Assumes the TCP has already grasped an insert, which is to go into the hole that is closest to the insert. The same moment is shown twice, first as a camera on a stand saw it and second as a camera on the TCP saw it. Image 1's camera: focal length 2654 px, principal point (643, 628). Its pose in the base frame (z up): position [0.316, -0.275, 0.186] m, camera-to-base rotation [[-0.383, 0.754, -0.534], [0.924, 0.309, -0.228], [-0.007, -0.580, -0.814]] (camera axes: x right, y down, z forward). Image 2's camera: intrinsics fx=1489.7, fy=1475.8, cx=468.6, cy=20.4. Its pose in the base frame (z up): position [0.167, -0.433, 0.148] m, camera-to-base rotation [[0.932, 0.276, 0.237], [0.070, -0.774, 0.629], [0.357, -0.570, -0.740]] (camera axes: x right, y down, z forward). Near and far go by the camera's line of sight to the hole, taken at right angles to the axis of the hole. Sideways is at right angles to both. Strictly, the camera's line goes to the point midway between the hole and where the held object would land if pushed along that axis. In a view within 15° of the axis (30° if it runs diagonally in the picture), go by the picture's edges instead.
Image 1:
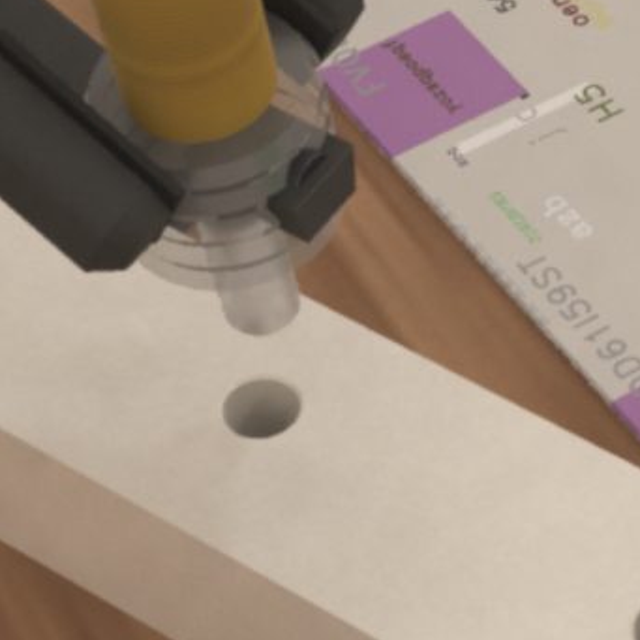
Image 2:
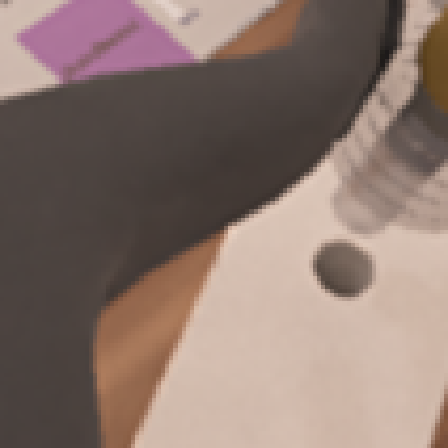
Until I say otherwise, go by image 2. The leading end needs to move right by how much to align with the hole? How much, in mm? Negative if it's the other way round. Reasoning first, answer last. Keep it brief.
Leading end at (360, 207), hole at (345, 268)
Gap along the axis ≈ 10.6 mm
Pushed straight in, it lands at (329, 257)
Its miss has a component of 19.4 px left
Scale that way ≈ 9.93 px/mm
Offset = 19.4 / 9.93 = 2.0 mm
Final answer: 2.0
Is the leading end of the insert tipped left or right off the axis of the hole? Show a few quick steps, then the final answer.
Leading end at (360, 207)
10 mm back along its center line: (403, 159)
If it were straight, that would be at (394, 155)
The difference has a component of 9.3 px right
At about 11.04 px/mm, that's 9.3 / 11.04 = 0.8 mm
Its rear end leans asin(0.8 / 10) = 5° that way, so its leading end points left
Final answer: Left
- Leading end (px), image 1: (262, 306)
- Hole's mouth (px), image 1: (260, 406)
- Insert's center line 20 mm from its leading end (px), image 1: (214, 135)
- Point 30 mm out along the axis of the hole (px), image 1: (209, 140)
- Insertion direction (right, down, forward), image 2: [-0.36, 0.57, 0.74]
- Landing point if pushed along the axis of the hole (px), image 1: (278, 393)
